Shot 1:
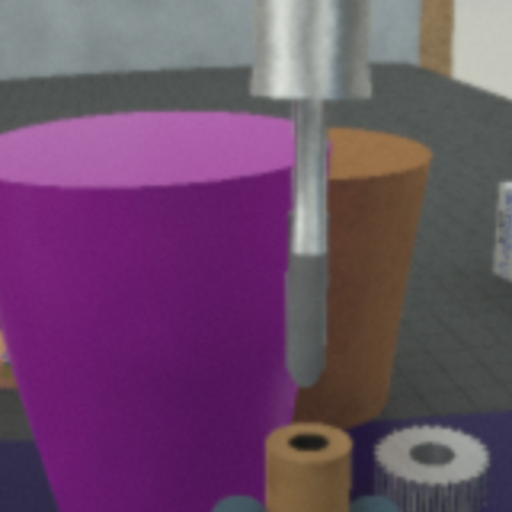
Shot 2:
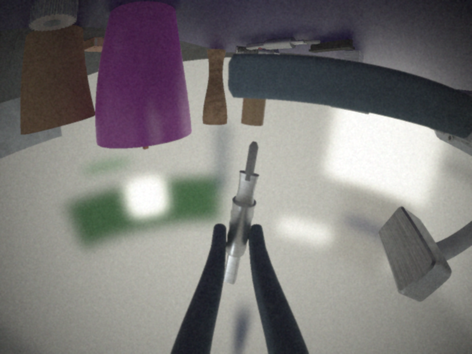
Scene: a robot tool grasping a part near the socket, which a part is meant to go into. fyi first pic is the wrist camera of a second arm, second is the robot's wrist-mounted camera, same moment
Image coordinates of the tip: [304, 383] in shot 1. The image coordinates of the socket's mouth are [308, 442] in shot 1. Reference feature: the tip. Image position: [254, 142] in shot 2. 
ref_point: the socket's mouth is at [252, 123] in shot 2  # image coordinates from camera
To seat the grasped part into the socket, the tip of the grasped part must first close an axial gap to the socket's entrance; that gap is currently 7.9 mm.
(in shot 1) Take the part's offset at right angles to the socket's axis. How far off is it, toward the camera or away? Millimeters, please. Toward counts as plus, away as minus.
+1.8 mm
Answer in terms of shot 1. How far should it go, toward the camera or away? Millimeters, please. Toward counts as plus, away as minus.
-1.8 mm
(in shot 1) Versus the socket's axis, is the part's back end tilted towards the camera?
No
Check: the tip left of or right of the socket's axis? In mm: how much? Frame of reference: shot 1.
Left, 0.5 mm
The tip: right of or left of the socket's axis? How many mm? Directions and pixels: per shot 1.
Left, 0.5 mm
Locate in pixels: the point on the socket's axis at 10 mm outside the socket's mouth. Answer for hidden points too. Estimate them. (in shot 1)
[309, 357]
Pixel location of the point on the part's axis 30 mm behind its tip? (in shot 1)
[311, 89]
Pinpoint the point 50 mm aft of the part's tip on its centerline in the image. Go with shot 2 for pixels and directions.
[238, 233]
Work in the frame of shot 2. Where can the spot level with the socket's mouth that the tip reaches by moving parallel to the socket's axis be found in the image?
[256, 124]
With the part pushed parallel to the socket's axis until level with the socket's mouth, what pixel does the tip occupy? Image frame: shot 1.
[304, 450]
